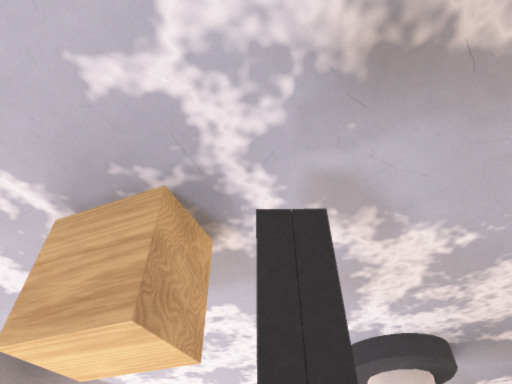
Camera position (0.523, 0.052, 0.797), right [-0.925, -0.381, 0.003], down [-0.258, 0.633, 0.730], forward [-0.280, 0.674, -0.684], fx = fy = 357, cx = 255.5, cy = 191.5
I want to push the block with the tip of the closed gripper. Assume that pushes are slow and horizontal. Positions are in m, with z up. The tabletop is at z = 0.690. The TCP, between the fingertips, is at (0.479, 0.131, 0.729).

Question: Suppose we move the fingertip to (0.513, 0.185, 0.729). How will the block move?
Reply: It slides along with almost no turn.

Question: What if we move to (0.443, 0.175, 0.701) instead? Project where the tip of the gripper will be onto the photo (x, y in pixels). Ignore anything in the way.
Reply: (311, 252)

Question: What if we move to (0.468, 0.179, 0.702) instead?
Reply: (262, 246)
